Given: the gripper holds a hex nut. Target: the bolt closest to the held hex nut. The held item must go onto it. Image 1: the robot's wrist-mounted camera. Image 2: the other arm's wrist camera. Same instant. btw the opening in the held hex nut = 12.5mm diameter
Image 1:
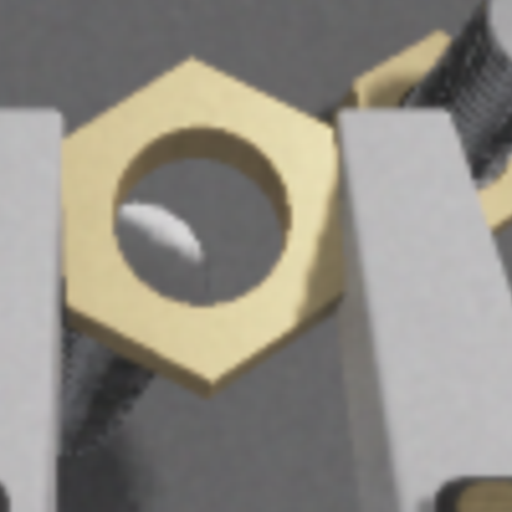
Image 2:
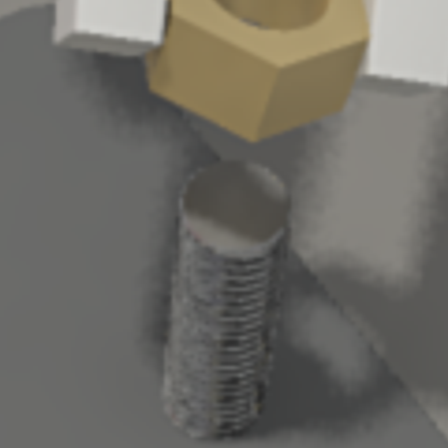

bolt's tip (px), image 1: [140, 269]
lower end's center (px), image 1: [197, 243]
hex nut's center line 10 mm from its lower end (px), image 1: [201, 215]
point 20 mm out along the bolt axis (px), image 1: [191, 184]
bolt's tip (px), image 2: [235, 203]
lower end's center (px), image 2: [240, 61]
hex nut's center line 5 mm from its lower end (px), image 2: [252, 24]
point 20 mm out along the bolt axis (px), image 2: [249, 82]
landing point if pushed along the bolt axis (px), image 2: [228, 172]
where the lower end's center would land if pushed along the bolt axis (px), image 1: [149, 317]
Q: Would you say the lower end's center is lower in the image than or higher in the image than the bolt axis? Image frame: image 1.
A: lower
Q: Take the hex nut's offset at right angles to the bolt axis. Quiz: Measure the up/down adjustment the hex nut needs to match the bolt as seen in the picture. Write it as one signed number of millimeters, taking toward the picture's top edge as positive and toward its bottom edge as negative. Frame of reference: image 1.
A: +4 mm
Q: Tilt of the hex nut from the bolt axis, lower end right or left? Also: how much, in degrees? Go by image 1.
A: right, 10°
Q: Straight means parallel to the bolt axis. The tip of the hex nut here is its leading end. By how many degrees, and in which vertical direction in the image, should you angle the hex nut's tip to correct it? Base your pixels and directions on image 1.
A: 8° down
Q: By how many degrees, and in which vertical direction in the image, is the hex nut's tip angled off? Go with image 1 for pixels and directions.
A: 8° up
